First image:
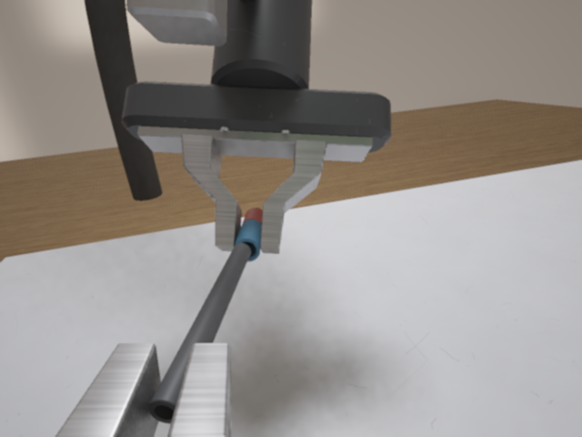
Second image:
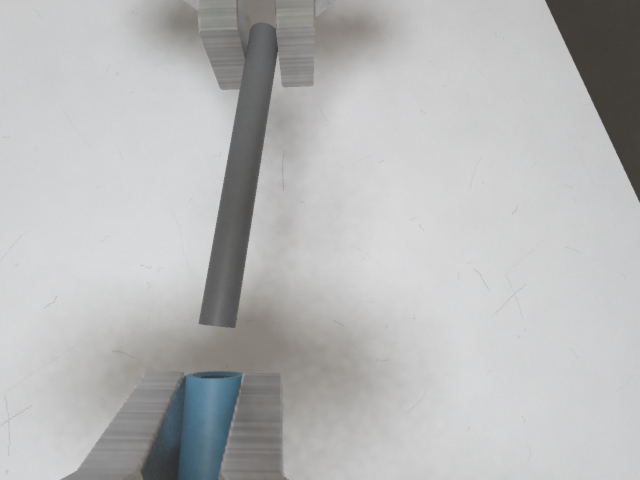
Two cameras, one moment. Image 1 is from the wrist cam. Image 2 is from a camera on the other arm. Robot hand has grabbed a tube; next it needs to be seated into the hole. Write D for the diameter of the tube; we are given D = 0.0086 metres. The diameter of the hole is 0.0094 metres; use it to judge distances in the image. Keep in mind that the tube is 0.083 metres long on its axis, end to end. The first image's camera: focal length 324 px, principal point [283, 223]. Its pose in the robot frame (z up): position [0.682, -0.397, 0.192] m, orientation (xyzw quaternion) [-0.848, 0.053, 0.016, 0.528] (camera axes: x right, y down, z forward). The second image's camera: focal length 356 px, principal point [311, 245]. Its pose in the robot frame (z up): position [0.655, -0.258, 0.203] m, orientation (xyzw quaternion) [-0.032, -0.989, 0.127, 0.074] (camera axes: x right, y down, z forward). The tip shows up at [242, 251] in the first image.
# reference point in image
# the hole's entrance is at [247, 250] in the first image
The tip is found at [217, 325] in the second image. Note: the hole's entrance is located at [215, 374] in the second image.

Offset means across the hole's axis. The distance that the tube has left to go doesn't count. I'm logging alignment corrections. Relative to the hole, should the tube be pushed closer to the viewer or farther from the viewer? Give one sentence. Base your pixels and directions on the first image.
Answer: It should be pushed farther from the viewer.

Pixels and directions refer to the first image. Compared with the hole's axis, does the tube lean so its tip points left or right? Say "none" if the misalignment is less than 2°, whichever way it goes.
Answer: right

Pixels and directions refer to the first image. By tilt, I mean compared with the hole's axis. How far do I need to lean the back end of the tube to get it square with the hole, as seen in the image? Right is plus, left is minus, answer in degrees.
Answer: 5.0°

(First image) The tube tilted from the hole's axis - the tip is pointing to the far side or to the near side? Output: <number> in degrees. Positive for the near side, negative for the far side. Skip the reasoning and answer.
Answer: 2.1

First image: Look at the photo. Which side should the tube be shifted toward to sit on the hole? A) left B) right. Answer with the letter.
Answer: B

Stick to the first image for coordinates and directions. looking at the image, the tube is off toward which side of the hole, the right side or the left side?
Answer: the left side

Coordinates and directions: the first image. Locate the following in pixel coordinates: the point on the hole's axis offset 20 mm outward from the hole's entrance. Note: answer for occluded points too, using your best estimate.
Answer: [241, 270]

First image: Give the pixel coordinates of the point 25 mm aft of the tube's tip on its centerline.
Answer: [227, 280]

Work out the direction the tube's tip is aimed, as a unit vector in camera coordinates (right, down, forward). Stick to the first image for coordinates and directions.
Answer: [0.12, -0.41, 0.91]

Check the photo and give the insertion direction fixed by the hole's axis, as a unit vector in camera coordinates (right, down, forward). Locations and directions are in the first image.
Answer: [0.02, -0.40, 0.92]

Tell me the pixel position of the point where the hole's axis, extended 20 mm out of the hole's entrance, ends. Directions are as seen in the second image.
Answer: [221, 293]

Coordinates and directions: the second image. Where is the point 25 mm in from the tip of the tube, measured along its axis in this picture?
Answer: [233, 225]

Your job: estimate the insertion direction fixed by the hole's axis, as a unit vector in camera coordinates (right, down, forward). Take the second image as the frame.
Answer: [-0.02, 0.98, -0.21]

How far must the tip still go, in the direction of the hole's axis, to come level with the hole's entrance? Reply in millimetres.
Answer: 11.8 mm

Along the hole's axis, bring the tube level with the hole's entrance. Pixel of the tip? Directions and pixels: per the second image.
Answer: [213, 378]

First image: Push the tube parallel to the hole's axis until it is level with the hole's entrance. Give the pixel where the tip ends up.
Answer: [245, 240]
